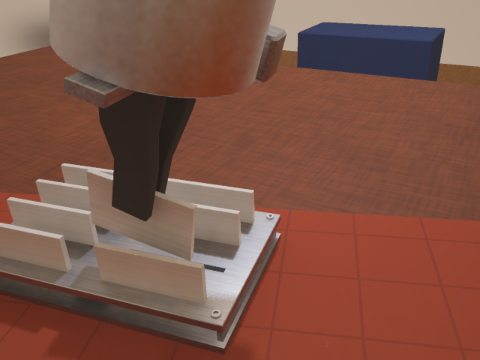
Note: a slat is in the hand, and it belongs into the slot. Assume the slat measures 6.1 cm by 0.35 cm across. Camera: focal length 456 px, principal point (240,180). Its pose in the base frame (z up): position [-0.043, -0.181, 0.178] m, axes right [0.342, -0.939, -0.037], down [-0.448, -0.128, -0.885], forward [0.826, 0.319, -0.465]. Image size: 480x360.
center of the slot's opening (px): (174,260)
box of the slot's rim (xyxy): [126, 248, 226, 272]
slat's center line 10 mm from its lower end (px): (141,226)
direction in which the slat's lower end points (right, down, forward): [-0.11, 0.79, 0.60]
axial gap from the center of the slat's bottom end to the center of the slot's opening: 15.5 mm
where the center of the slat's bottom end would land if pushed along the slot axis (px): (145,262)
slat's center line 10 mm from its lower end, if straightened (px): (139,224)
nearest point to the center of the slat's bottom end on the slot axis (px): (171,237)
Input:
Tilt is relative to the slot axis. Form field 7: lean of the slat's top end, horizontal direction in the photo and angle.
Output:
Right, 6.0°
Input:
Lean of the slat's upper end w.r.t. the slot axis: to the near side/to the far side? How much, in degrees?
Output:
near side, 11.5 degrees
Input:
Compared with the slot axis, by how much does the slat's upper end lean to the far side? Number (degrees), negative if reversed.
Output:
-11.5
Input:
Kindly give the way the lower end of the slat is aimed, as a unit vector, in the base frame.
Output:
[0.11, 0.20, -0.97]
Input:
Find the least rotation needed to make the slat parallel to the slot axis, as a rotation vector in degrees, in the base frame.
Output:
[-11, 6, 0]
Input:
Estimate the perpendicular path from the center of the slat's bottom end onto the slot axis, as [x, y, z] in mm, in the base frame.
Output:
[7.0, -14.9, 0.0]
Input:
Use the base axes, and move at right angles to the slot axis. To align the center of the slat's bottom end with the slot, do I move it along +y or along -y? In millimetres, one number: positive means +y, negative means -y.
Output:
-14.9
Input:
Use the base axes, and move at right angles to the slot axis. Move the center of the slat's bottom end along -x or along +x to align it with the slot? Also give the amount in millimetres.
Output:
+x, 7.0 mm
